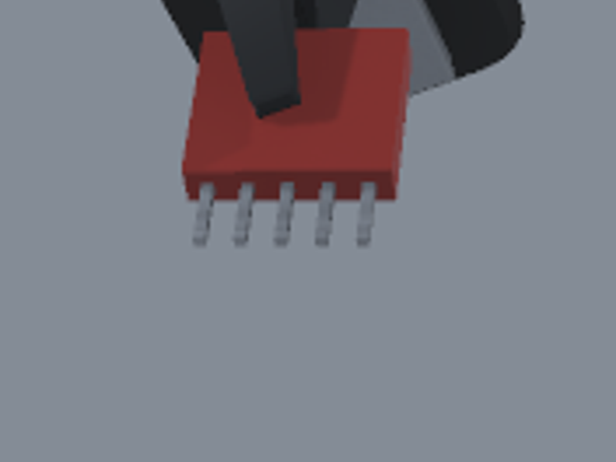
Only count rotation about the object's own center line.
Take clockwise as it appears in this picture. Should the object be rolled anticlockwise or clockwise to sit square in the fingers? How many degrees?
Anticlockwise, 14 degrees

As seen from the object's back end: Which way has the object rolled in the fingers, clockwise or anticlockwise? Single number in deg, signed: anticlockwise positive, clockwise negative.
14

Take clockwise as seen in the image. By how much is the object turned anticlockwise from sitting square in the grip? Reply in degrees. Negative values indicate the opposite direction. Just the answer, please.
-14

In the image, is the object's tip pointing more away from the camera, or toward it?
Toward

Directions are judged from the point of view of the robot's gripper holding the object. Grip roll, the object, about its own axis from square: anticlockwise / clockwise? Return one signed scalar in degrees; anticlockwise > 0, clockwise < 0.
14
